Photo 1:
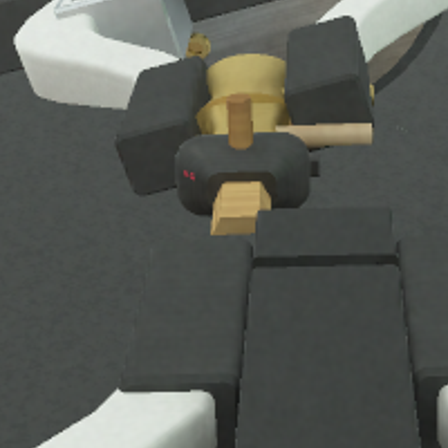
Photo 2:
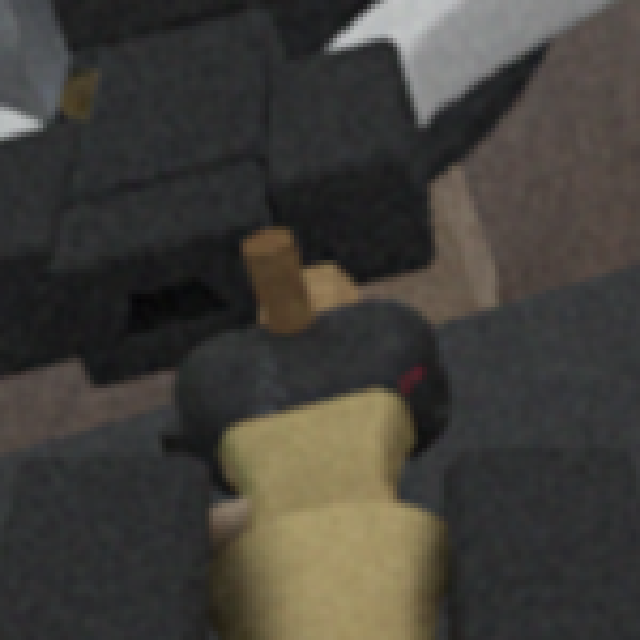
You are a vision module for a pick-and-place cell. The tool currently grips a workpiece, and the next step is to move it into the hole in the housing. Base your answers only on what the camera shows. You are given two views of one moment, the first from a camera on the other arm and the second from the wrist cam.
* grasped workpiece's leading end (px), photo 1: x=239, y=225
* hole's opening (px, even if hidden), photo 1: x=324, y=244
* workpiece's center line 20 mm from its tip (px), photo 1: x=245, y=150
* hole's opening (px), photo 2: x=172, y=307
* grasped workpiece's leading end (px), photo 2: x=304, y=284
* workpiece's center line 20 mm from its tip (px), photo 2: x=318, y=464
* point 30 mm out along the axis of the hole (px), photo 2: x=140, y=571
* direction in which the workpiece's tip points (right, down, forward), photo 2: [-0.10, -0.46, 0.88]
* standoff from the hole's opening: 3.1 mm
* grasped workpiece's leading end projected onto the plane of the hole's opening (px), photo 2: x=304, y=263
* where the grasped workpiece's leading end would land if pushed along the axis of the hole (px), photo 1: x=237, y=240
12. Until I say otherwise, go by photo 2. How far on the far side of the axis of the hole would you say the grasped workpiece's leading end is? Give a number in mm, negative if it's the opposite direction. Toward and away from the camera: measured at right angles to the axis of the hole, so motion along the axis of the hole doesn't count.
-3.5
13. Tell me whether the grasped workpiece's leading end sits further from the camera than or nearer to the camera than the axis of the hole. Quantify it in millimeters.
3.5 mm nearer
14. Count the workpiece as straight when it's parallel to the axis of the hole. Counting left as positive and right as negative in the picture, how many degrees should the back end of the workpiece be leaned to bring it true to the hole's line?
2°
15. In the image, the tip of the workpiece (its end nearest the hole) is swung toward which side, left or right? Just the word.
left
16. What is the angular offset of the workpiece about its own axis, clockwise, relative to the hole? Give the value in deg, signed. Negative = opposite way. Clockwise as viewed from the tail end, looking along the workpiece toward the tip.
1
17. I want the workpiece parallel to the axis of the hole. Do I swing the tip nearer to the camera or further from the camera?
further
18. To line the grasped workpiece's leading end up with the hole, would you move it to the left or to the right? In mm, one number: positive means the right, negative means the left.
-7.7
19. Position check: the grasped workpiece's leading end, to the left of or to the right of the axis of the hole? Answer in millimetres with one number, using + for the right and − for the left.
7.7
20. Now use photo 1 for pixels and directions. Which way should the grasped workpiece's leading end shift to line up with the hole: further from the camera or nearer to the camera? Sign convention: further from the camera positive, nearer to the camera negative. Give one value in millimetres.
0.0
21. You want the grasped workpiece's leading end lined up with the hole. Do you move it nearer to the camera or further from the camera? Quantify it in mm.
0.0 mm
